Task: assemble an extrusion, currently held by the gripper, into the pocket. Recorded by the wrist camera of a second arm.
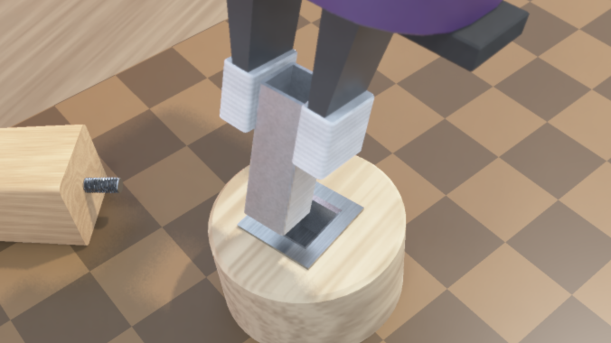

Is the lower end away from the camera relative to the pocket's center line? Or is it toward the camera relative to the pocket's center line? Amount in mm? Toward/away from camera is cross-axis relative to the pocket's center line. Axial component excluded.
Toward, 7.7 mm
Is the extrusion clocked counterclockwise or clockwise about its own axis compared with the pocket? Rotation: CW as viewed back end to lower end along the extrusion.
Counterclockwise
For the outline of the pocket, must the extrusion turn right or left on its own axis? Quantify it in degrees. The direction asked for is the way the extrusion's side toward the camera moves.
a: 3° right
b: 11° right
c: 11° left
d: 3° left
d
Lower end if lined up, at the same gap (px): (297, 189)
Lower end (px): (277, 211)
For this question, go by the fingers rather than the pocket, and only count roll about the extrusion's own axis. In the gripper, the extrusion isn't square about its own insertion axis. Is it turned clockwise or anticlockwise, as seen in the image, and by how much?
anticlockwise, 3°
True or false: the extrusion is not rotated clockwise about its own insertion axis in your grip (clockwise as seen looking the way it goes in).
True
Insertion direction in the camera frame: [0.03, 0.65, 0.76]
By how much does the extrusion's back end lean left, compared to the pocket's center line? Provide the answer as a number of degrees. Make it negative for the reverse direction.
-13
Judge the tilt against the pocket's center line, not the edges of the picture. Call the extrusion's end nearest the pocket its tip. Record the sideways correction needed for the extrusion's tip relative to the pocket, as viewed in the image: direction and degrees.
Right, 13°
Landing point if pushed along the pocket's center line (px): (281, 237)
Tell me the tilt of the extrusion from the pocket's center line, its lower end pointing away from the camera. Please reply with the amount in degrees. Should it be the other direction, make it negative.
-6
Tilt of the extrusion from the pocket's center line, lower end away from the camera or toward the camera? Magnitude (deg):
Toward, 6°
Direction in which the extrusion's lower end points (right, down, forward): [-0.18, 0.73, 0.65]
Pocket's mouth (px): (300, 215)
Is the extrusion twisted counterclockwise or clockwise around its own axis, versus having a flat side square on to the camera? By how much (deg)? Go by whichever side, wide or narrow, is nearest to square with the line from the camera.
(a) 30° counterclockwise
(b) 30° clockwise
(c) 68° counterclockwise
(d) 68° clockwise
b
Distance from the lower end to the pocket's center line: 10.5 mm
